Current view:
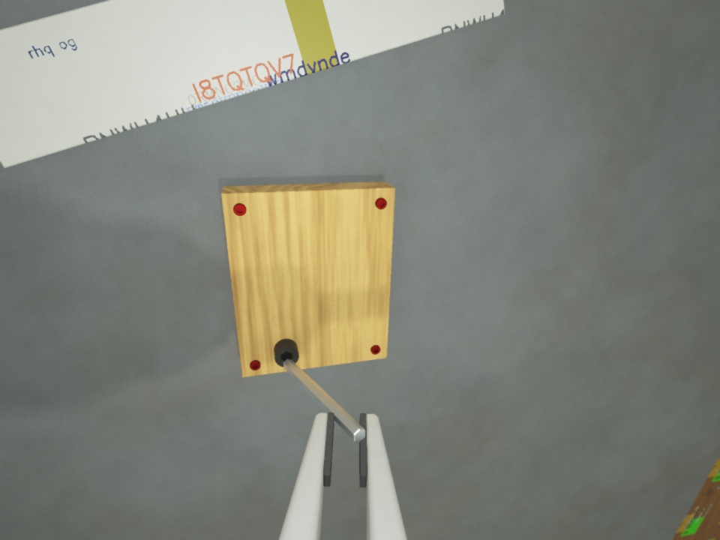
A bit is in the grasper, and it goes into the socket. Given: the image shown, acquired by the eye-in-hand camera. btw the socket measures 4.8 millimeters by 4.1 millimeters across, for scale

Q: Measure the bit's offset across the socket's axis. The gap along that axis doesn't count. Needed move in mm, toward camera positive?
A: 1.8 mm
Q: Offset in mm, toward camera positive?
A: -1.8 mm
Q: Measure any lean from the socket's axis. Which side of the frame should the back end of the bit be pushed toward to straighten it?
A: Left
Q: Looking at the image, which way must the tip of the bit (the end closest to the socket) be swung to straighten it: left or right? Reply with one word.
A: right
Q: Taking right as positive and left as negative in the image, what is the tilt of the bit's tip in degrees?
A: -17°
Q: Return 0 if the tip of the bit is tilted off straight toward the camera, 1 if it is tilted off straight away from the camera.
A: 1
